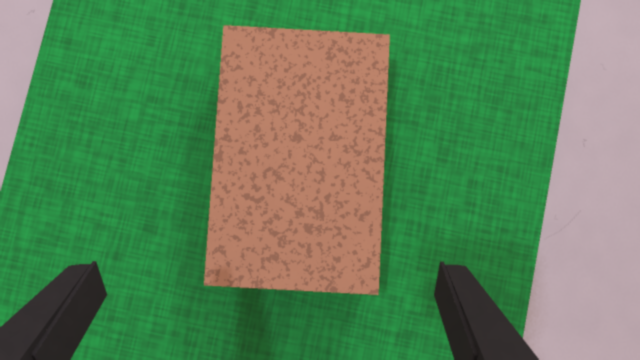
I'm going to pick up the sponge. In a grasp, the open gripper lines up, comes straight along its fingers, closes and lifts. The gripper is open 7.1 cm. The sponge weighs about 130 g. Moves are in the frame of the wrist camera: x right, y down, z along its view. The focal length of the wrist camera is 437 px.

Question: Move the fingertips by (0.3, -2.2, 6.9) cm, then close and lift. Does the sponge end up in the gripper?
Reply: Yes

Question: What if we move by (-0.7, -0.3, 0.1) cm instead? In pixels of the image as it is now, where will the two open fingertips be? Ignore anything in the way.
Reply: (73, 263) and (403, 263)
